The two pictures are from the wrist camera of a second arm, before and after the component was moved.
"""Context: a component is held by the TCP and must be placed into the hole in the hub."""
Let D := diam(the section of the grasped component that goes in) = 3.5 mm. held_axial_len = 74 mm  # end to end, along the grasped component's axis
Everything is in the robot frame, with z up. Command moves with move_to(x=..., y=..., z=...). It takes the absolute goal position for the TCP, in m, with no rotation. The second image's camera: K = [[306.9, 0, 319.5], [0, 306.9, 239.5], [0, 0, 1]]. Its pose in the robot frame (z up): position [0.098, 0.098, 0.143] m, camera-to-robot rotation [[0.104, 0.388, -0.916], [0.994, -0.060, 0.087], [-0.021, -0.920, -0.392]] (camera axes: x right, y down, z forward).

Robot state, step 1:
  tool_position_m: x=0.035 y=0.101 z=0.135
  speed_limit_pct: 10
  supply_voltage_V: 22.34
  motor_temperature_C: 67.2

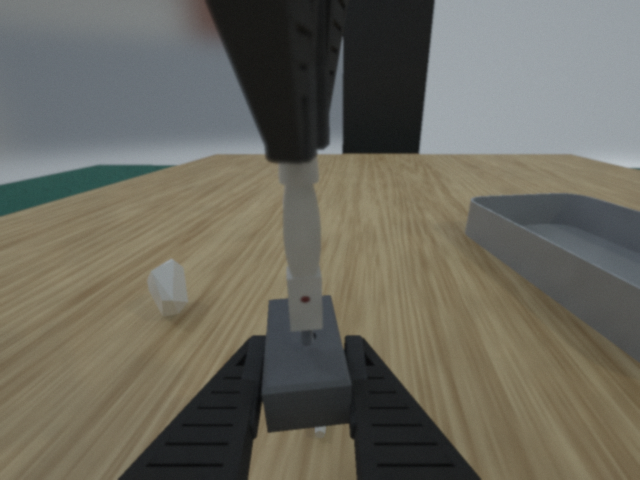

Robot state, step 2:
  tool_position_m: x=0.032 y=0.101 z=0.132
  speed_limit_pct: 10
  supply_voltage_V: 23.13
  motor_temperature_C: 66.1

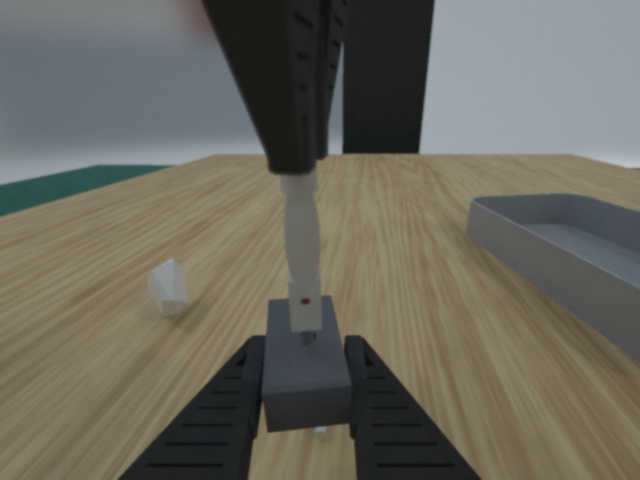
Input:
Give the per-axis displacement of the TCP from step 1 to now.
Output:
x=-0.003 y=0.000 z=-0.003
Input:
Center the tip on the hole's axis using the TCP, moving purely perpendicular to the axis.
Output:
move_to(x=0.030, y=0.102, z=0.132)
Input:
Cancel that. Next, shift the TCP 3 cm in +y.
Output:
move_to(x=0.032, y=0.131, z=0.132)
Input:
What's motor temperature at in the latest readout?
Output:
66.1 C
